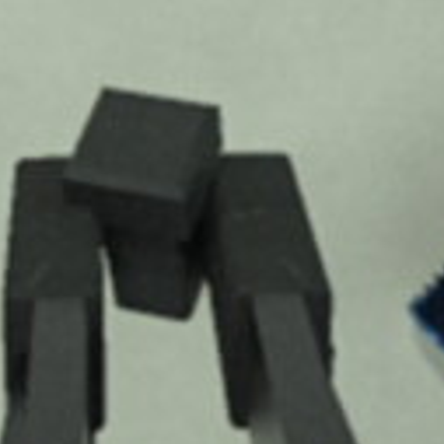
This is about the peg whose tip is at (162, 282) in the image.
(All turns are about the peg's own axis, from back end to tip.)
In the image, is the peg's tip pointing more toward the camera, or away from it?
Away
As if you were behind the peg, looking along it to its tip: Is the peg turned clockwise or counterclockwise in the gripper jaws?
Clockwise
